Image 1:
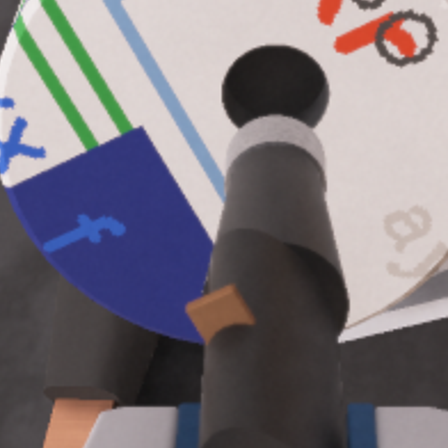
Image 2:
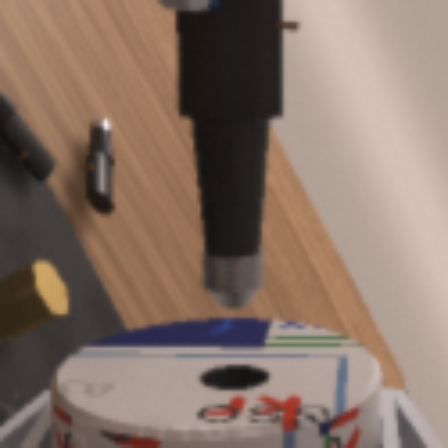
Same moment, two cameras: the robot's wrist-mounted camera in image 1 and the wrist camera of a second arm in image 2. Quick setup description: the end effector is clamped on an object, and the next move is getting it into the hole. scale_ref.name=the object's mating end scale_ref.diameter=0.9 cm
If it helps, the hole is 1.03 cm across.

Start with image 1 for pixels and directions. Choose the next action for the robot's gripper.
It's lined up and straight, so slide it straight in.
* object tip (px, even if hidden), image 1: x=275, y=144
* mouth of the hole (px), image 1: x=275, y=94
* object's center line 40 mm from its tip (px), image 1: x=275, y=396
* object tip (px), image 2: x=233, y=305
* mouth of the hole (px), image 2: x=234, y=377
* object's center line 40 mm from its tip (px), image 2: x=229, y=31
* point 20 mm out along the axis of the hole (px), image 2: x=232, y=246
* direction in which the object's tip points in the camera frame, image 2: [0.00, 0.99, 0.17]
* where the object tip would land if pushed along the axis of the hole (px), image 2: x=234, y=377
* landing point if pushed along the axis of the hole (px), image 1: x=275, y=94
